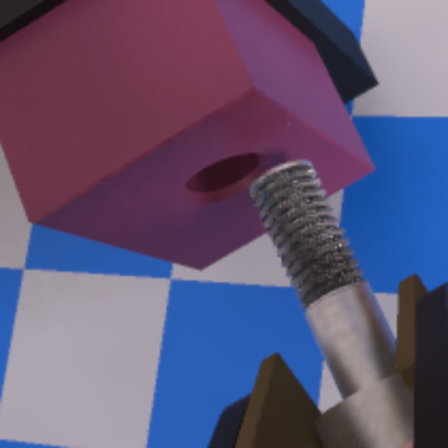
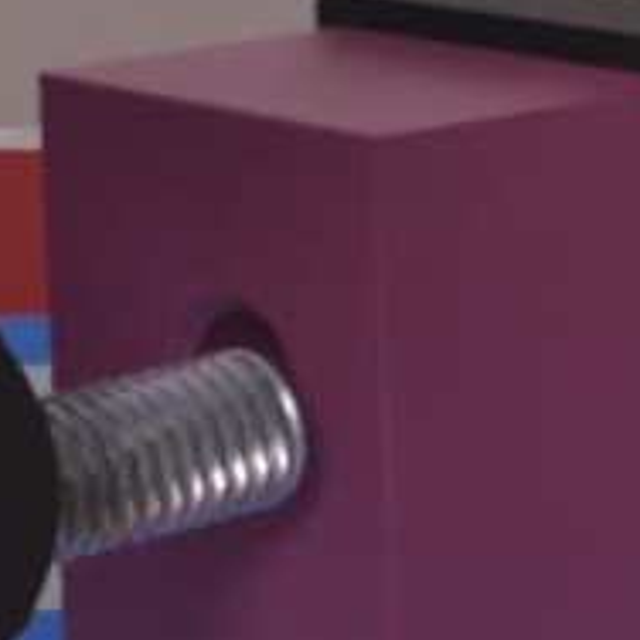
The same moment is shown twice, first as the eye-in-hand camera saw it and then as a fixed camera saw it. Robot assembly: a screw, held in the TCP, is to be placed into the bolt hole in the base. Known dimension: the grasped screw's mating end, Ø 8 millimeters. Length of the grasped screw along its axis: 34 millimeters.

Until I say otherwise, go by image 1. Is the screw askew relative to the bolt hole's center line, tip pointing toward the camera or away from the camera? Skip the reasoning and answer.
Toward

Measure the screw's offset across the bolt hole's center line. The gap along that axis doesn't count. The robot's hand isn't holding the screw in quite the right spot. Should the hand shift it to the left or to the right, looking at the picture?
It should shift it to the left.

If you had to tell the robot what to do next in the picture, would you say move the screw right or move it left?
I'd say move it left.

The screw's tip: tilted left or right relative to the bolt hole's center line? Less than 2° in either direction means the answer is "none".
none

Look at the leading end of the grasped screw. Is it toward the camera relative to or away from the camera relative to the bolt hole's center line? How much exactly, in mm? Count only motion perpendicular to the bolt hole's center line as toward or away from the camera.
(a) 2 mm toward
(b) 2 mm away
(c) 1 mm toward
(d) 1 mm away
a

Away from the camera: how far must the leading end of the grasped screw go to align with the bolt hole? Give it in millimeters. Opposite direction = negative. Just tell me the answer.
2
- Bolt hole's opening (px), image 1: (226, 179)
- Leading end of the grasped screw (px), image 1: (280, 176)
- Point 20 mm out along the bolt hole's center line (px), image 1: (294, 334)
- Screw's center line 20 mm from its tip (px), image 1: (353, 335)
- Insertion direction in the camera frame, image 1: [-0.43, -0.84, 0.33]
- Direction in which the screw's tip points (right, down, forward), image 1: [-0.44, -0.85, 0.29]
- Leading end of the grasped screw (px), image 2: (257, 425)
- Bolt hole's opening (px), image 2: (233, 399)
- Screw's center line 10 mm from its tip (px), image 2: (93, 468)
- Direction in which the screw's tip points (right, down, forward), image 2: [0.87, -0.12, 0.49]
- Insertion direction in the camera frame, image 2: [0.86, -0.08, 0.50]
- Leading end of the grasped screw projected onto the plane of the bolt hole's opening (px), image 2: (308, 415)
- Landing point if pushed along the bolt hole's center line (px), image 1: (269, 152)

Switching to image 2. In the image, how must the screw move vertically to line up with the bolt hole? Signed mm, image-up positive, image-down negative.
+1 mm

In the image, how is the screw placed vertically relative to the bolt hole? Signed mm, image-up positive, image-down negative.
-1 mm

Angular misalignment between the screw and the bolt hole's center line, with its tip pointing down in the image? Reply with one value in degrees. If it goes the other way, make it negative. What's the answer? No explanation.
-2

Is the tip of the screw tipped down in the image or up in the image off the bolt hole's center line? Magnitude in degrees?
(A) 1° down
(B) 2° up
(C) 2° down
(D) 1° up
B
